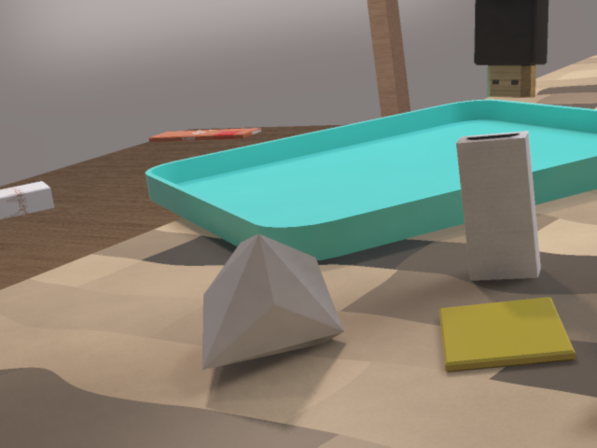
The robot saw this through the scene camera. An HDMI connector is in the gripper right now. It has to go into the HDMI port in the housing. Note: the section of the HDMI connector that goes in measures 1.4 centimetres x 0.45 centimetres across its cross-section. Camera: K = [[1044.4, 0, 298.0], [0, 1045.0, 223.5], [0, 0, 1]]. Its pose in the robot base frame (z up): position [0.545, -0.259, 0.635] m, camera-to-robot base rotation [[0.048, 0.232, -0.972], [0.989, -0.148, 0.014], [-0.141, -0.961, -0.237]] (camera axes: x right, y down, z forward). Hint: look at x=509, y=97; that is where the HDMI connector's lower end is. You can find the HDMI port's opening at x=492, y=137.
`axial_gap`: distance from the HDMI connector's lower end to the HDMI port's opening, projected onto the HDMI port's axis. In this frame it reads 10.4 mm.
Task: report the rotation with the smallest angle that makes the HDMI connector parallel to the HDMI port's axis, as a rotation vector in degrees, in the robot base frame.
[8, 4, 0]
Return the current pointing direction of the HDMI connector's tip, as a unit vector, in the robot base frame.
[0.08, -0.14, -0.99]
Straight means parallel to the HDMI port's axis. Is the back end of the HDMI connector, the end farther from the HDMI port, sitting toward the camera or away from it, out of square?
Away from it
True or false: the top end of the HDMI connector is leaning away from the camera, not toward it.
True
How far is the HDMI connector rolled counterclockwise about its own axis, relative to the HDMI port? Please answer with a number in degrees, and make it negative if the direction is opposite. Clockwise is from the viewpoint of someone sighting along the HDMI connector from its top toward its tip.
-25
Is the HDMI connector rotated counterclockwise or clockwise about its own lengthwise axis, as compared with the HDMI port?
clockwise
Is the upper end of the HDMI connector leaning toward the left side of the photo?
No
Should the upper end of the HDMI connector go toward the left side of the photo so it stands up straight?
Yes
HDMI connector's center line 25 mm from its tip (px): x=511, y=6
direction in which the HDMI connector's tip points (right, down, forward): [0.01, 0.99, 0.16]
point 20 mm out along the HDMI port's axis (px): x=485, y=66
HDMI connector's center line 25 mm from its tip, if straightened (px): x=500, y=7
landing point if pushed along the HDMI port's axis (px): x=512, y=133
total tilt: 9°
